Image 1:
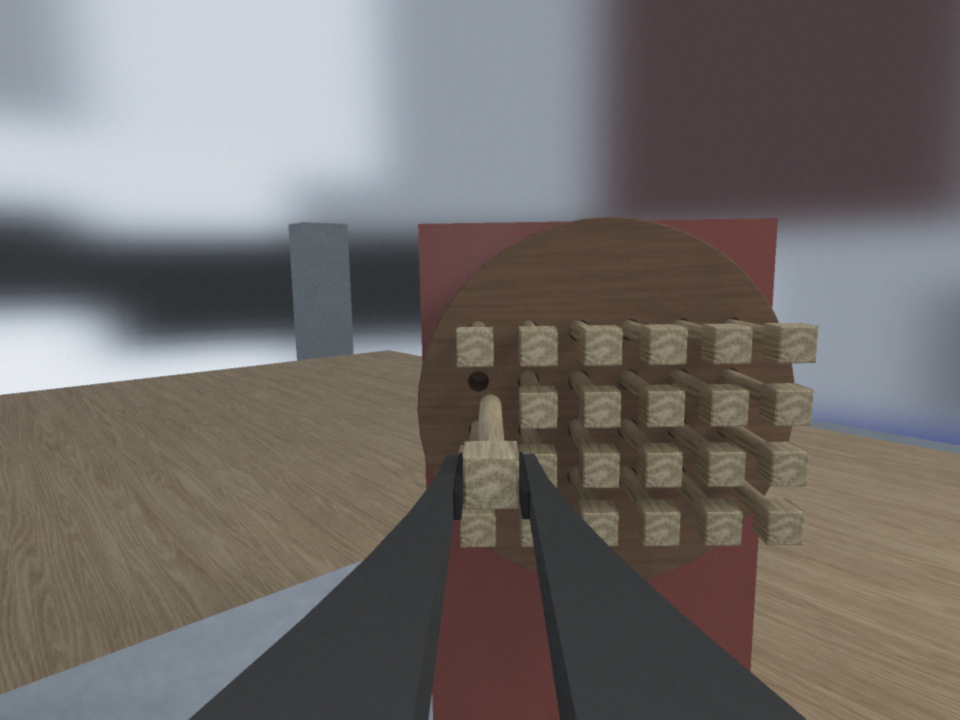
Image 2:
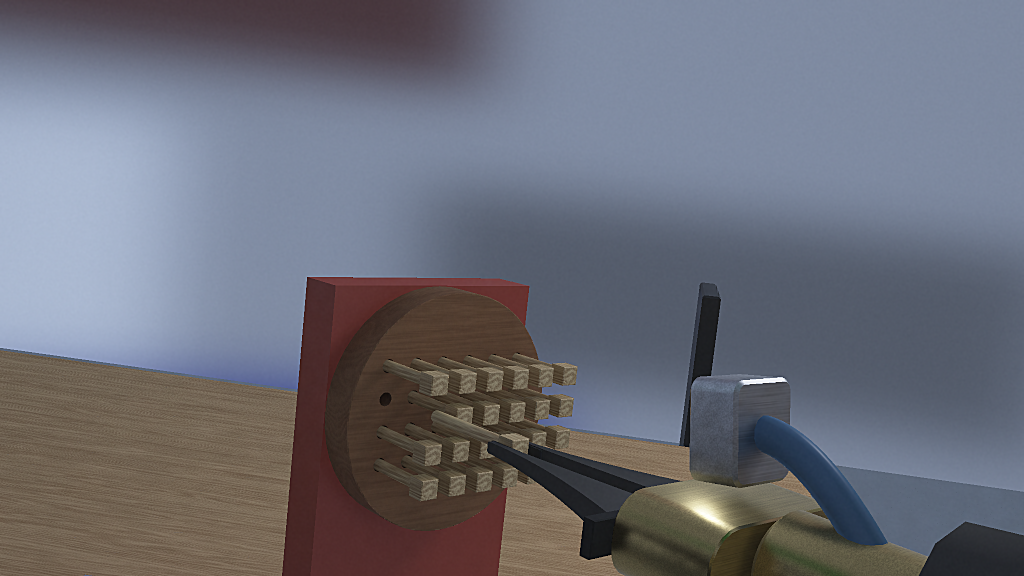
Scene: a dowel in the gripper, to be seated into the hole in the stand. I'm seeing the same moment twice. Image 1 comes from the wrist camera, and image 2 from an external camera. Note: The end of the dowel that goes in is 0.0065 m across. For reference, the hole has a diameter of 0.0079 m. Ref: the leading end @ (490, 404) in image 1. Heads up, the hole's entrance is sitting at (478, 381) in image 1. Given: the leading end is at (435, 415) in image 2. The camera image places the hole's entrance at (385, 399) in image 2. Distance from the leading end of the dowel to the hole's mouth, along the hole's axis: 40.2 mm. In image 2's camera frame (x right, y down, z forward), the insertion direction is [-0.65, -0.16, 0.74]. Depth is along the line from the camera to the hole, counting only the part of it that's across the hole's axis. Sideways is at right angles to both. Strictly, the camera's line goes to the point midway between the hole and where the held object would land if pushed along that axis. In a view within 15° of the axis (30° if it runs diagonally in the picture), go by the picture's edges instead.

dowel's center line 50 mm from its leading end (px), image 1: (490, 454)
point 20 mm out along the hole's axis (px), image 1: (477, 392)
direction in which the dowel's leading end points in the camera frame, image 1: [0.02, -0.15, 0.99]
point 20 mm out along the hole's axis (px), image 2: (406, 408)
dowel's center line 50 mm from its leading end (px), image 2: (495, 440)
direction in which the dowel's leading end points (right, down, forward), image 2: [-0.65, -0.16, 0.75]
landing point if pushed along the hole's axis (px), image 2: (392, 397)
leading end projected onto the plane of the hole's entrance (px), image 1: (490, 380)
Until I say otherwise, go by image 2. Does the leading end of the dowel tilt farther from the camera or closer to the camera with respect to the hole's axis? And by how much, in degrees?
farther, 0.2°
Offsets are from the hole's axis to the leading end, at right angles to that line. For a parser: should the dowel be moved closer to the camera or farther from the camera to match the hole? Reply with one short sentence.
It should be moved closer to the camera.
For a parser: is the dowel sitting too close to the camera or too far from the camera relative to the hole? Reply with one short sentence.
It is too far from the camera.
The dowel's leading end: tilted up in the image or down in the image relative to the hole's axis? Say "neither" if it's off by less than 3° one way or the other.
neither
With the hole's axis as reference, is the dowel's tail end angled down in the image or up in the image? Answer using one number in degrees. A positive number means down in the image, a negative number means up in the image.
-0.3
